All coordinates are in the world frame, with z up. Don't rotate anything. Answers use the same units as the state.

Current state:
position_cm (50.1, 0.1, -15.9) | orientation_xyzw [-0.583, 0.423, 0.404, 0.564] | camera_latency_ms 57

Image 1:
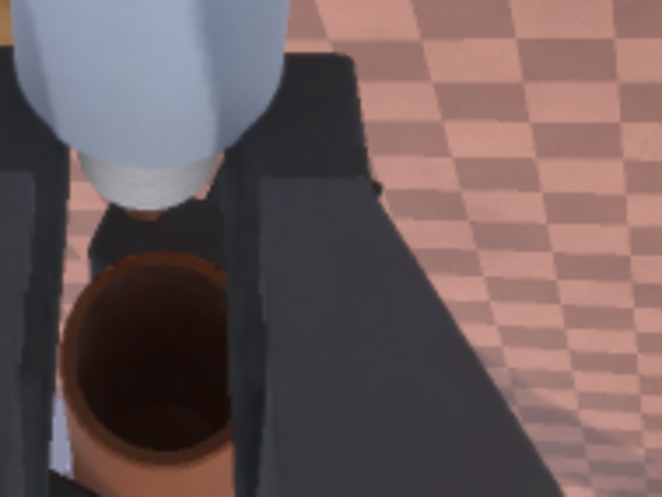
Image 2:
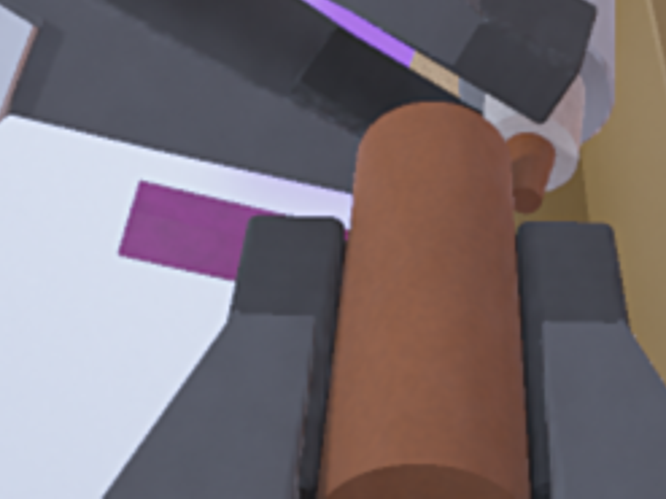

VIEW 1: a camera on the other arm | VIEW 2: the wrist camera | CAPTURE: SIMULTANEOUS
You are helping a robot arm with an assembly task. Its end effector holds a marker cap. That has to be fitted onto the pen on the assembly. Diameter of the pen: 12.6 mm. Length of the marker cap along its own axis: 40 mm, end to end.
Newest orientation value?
[-0.583, 0.423, 0.404, 0.564]
